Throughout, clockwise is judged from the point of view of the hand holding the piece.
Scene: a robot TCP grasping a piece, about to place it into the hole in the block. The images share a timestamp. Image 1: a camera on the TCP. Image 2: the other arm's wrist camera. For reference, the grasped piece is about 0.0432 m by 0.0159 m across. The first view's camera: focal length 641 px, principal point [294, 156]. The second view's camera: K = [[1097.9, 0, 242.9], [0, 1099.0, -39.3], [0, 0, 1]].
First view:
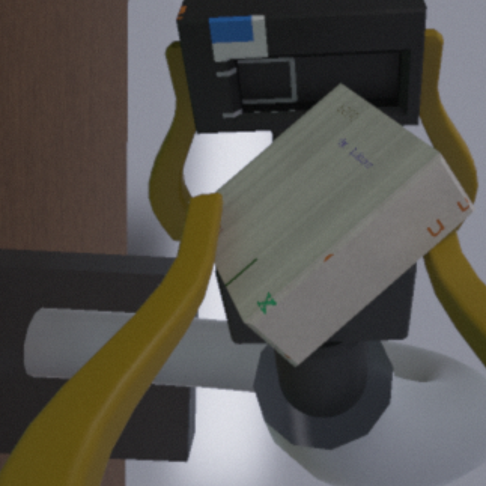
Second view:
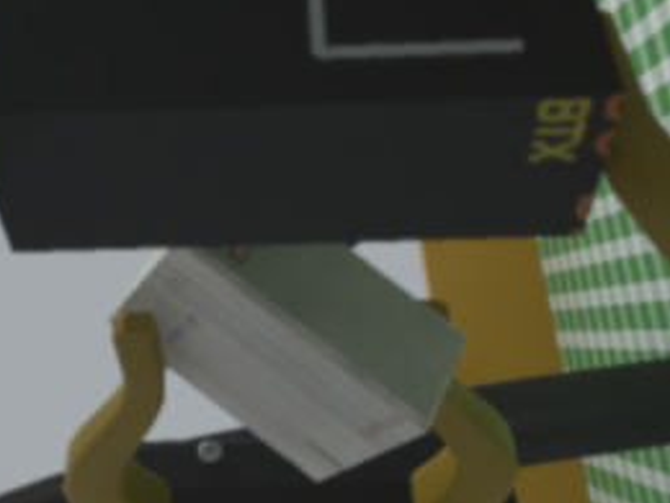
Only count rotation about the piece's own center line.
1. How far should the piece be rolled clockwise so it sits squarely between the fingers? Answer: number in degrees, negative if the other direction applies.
33.0
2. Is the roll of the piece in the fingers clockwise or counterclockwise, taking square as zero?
counterclockwise
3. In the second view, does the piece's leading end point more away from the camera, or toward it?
toward
